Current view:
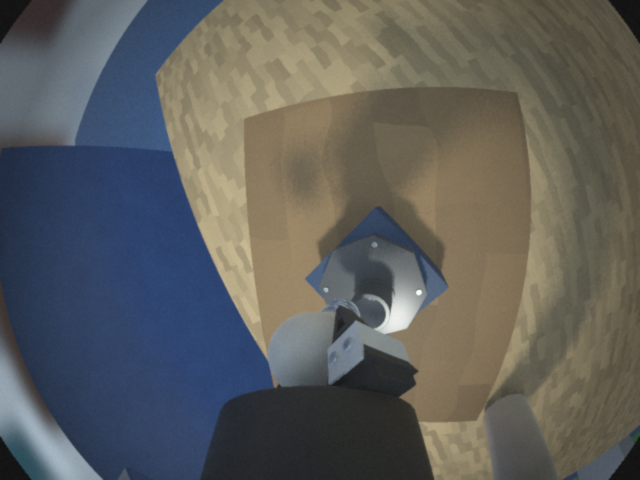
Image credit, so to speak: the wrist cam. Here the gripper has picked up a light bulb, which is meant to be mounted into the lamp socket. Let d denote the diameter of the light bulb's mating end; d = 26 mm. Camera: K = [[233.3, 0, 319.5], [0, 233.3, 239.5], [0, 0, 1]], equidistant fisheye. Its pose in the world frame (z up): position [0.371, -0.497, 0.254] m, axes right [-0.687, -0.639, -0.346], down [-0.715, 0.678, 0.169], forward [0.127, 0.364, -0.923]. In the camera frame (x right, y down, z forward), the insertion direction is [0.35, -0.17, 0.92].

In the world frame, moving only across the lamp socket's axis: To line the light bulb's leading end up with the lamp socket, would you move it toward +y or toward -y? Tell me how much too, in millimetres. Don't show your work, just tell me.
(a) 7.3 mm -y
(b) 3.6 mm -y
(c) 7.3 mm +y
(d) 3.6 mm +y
a

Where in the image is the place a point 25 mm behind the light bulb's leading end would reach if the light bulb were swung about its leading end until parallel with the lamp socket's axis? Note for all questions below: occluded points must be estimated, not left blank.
(331, 332)

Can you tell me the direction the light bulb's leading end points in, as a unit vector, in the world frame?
[-0.05, 0.05, -1.00]

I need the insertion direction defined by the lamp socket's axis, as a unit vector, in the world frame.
[0.00, 0.00, -1.00]

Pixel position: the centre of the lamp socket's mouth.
(368, 314)

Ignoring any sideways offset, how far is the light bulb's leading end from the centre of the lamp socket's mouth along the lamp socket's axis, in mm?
14.9 mm

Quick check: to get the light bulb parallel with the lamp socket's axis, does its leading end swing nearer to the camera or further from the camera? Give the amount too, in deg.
nearer, 3.8°

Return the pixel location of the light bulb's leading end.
(342, 314)

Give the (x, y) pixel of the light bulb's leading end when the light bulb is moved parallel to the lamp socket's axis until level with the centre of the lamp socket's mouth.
(347, 305)

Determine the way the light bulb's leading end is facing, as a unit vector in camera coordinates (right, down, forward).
[0.35, -0.10, 0.93]

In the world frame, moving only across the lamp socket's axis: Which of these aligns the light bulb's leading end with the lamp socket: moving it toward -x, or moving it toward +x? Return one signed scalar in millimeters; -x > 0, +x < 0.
+15.3

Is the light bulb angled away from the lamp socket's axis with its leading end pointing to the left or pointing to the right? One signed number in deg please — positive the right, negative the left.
+1.7

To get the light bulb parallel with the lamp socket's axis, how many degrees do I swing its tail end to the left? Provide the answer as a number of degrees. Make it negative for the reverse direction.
-1.7

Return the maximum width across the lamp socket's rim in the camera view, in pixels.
35 px

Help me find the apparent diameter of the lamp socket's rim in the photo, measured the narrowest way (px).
31 px
